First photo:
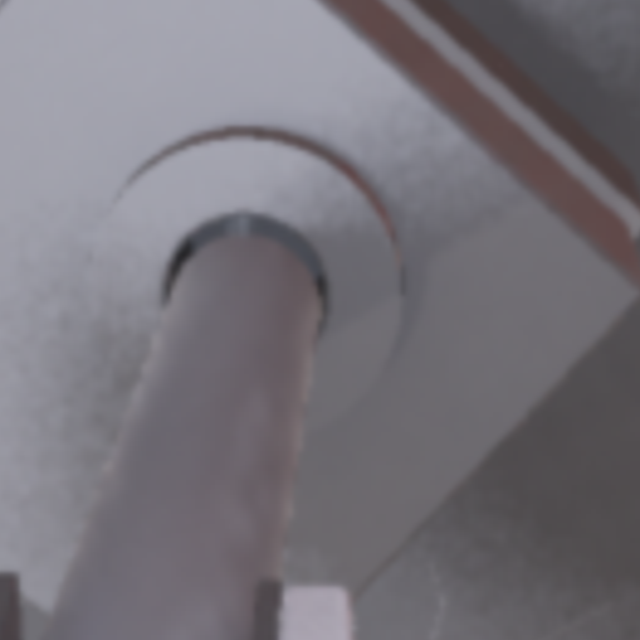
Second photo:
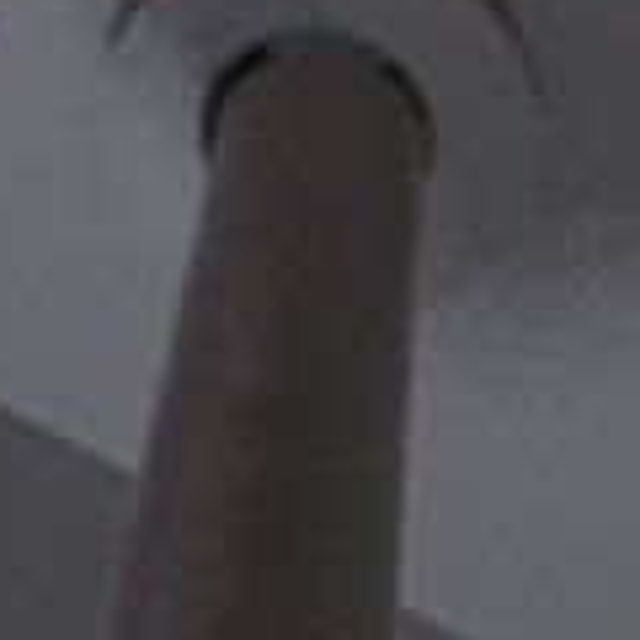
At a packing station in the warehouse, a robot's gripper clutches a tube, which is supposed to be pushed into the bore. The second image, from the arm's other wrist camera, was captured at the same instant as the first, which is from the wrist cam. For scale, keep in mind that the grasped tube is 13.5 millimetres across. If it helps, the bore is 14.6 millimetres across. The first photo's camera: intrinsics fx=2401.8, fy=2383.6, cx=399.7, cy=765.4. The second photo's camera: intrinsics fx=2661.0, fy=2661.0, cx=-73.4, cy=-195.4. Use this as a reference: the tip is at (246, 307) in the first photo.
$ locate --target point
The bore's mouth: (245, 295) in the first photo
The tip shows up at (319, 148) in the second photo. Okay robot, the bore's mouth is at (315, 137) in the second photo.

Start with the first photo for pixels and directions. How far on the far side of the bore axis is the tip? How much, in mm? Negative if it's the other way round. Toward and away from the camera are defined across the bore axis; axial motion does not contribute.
0.4

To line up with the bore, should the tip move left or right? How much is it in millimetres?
Left, 0.3 mm

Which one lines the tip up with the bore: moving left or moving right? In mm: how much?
Left, 0.3 mm
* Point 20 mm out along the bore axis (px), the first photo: (230, 355)
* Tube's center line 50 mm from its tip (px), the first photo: (200, 484)
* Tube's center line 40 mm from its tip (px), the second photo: (269, 496)
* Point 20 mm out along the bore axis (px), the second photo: (293, 286)
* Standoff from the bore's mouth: 2.2 mm
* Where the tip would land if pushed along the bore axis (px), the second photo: (321, 133)
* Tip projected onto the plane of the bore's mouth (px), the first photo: (247, 301)

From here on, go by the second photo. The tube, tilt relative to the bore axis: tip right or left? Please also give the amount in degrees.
0 degrees
